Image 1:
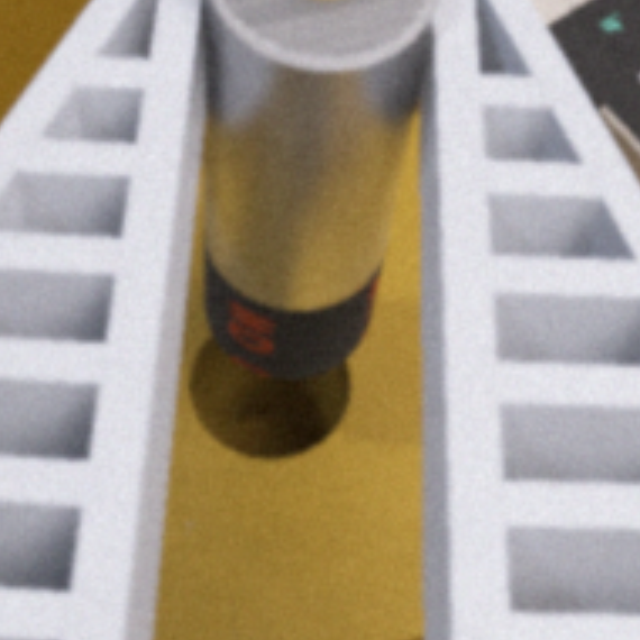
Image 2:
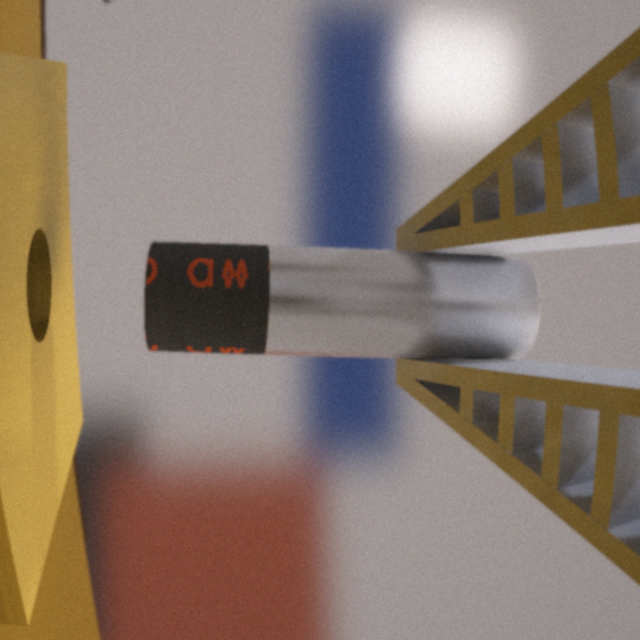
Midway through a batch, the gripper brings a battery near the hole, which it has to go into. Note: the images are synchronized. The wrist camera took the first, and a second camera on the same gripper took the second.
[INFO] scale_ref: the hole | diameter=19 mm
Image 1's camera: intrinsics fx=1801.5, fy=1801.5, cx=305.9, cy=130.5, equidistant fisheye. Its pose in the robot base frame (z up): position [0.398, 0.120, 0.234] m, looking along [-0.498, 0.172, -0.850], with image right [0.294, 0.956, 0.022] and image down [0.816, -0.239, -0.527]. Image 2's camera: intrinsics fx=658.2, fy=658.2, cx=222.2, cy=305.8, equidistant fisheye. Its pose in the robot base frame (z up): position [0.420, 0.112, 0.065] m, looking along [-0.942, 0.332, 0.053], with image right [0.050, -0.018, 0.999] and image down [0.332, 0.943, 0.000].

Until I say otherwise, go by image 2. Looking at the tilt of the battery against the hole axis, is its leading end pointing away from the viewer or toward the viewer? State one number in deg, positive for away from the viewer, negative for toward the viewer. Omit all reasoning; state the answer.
+3
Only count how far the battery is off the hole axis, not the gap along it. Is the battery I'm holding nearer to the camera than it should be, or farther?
It's farther than it should be.
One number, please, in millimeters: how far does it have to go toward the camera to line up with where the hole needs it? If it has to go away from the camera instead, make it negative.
+1.7 mm
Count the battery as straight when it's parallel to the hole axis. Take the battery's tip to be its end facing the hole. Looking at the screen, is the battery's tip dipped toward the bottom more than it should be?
No
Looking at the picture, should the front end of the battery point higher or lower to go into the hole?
lower
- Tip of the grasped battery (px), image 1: (288, 302)
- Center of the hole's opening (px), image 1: (270, 384)
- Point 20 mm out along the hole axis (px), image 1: (271, 309)
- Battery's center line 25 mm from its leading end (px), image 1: (299, 199)
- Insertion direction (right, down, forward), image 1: [-0.02, 0.53, 0.85]
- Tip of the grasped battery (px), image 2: (149, 296)
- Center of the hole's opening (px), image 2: (40, 285)
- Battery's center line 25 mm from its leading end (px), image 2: (299, 301)
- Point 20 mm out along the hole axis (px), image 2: (159, 285)
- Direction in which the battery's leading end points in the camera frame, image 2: [-1.00, -0.03, 0.00]
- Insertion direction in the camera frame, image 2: [-1.00, 0.00, -0.05]
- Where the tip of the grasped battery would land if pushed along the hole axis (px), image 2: (42, 296)
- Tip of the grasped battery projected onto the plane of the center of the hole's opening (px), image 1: (286, 371)
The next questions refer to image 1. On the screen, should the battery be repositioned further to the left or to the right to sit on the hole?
It should be repositioned further to the left.
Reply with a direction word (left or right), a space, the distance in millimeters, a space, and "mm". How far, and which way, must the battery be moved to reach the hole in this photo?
left 1.8 mm
